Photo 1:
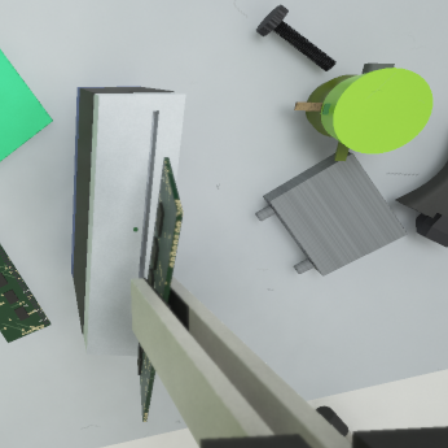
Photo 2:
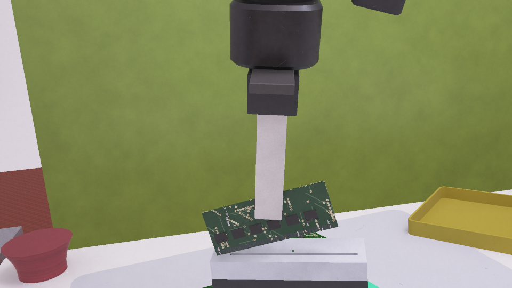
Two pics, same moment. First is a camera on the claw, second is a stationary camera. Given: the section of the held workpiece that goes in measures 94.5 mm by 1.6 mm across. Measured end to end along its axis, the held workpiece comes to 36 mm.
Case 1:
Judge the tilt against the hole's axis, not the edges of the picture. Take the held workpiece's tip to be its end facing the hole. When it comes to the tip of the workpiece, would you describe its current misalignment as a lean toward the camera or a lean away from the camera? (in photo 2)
Toward
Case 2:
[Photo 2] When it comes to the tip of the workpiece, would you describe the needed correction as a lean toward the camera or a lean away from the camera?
Away
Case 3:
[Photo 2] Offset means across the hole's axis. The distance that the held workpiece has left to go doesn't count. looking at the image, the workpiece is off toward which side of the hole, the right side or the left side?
the left side
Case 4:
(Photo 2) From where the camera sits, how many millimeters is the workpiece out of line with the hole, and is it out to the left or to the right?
11 mm, to the left
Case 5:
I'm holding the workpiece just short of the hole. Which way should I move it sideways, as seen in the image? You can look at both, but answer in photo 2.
Right.
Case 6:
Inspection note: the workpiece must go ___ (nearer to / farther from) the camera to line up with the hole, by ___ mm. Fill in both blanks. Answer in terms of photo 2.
Nearer to, 1 mm
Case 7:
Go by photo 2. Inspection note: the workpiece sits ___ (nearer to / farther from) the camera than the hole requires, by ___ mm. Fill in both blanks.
Farther from, 1 mm
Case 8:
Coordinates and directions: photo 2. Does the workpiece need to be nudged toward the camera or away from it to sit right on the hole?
Toward it
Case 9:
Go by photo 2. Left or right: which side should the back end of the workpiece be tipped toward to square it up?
Right
